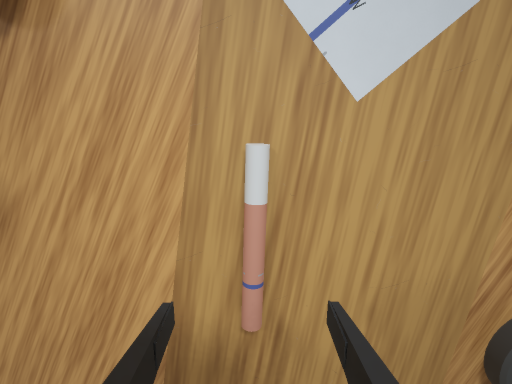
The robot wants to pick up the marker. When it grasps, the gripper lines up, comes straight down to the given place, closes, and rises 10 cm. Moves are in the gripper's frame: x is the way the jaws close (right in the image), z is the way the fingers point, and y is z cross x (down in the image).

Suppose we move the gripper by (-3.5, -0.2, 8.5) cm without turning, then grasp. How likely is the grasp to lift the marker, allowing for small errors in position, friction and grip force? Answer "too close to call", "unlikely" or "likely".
unlikely
